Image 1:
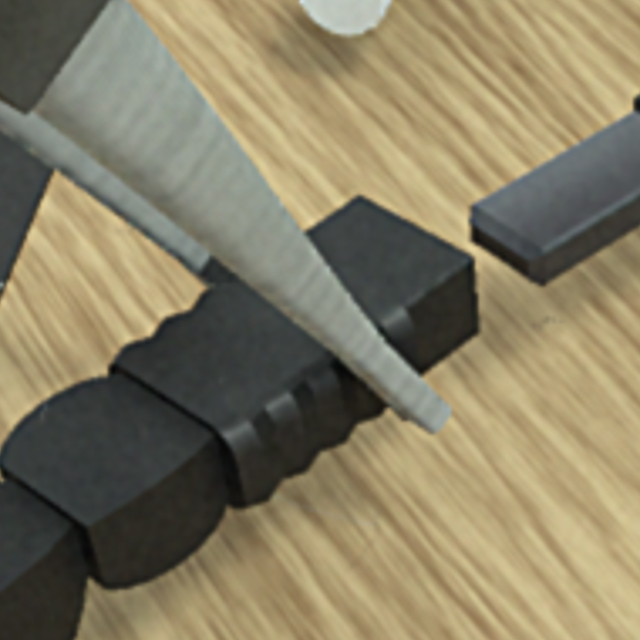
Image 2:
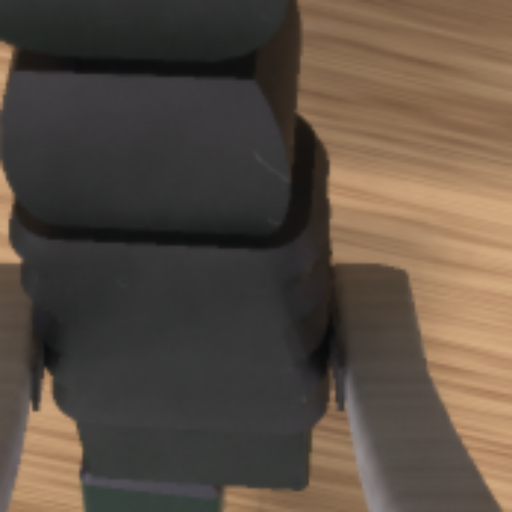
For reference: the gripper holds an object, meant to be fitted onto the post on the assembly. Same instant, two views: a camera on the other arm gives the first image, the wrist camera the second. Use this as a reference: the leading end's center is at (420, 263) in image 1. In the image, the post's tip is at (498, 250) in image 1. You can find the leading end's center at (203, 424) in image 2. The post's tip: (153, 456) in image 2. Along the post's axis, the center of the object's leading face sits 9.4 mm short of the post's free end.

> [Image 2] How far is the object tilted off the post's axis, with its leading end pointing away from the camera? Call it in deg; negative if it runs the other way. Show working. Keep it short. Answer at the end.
If it were straight, the object would be seen about 25° from end-on
It's seen about 27° from end-on
Its back end leans 27 - 25 = 2° further from the camera, so its leading end points nearer to the camera
Answer: -2
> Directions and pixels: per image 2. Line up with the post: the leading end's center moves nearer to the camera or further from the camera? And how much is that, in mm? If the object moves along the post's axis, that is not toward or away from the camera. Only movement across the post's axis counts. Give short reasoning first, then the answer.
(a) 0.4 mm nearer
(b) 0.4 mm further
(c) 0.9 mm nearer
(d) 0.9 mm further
Image 2: leading end at (203, 424), post at (153, 456)
Image 1: leading end at (420, 263), post at (498, 250)
Let g be the gap along the axis, d the offset away from image 2's camera, and s the offset to the right in image 2
s ≈ 5.1 mm
In image 2 it looks 2.9 mm out along the axis: 0.41 g + 0.91 d - 0.03 s = 2.9
In image 1 it looks 9.8 mm out along the axis: 0.85 g + 0.33 d + 0.42 s = 9.8
Solving: g = 9.3 mm, d = -0.9 mm
Answer: d
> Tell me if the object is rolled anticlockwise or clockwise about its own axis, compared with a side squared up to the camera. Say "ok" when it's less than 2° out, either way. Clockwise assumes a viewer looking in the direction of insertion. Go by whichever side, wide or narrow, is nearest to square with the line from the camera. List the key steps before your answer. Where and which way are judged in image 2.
Across its leading end, its midline runs from (95, 417) to (312, 430)
Square to the camera, that would run from (95, 440) to (311, 407)
So it's rolled about 13° clockwise
Answer: Clockwise
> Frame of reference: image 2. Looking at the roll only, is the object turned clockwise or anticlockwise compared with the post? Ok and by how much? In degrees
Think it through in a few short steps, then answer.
Across its leading end, its midline runs from (95, 417) to (312, 430)
Matched to the post, that would run from (96, 415) to (312, 432)
So it's rolled about 1° anticlockwise
Answer: 1° anticlockwise
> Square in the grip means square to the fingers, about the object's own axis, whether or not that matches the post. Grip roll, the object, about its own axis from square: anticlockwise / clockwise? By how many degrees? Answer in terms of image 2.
6° clockwise
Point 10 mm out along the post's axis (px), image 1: (442, 284)
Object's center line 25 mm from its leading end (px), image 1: (283, 360)
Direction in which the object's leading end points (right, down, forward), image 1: [0.67, -0.61, 0.43]
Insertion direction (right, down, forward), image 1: [0.73, -0.55, 0.41]
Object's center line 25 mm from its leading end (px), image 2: (183, 290)
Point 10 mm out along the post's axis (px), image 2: (151, 413)
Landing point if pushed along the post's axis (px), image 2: (202, 464)
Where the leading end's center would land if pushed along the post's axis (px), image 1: (472, 232)
